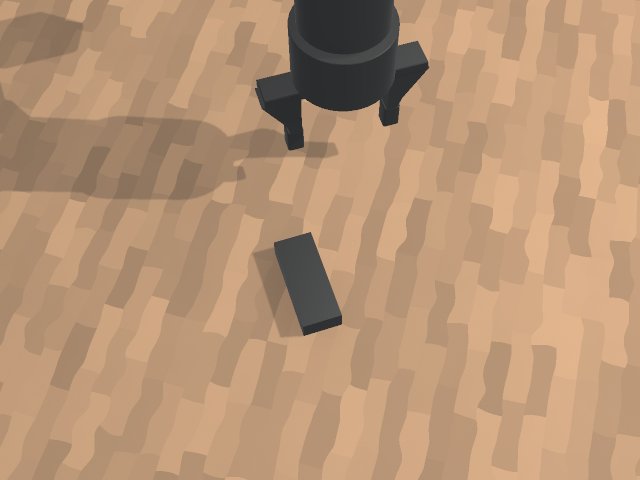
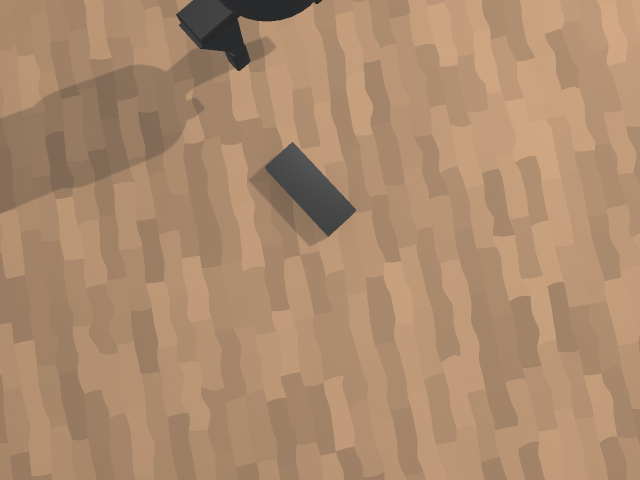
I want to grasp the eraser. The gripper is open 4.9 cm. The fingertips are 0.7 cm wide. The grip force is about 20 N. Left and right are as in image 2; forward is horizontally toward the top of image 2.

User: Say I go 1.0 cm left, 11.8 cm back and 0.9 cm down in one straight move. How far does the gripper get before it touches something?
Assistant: All the way
